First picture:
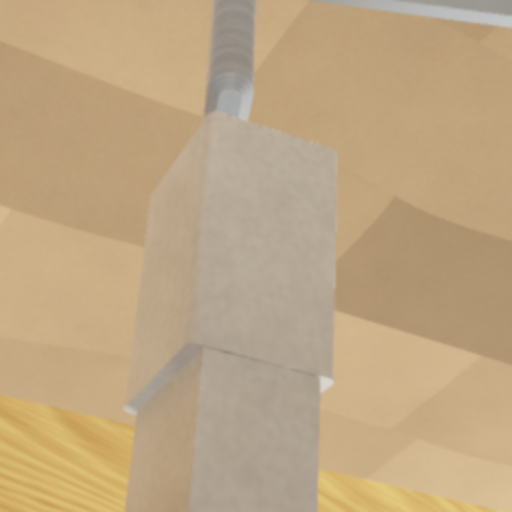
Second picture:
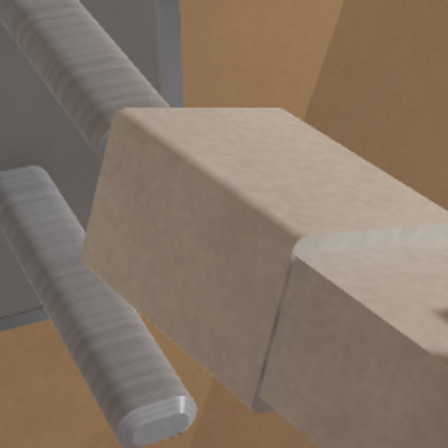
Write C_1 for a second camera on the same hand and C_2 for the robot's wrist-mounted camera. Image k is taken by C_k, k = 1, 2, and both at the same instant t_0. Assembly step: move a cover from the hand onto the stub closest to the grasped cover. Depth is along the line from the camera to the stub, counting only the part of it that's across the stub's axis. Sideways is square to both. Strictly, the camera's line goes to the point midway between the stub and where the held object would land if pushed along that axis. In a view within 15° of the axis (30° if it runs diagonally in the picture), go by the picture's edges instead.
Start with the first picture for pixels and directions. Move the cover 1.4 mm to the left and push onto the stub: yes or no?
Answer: No. Swing the cover's rear end 11° toward the viewer, pivoting on its leading end. Twist it 16° anticlockwise, as seen from its rear end. Then make that move, and slide it straight on.
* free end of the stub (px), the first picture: (228, 109)
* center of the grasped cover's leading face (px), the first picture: (240, 173)
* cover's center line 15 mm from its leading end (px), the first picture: (228, 327)
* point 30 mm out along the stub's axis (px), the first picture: (214, 373)
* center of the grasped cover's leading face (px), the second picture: (186, 182)
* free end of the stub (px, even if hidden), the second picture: (148, 148)
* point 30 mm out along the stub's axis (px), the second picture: (311, 356)
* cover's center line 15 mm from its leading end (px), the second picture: (310, 272)
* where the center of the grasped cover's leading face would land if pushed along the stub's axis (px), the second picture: (146, 132)
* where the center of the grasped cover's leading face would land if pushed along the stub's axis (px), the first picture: (242, 110)
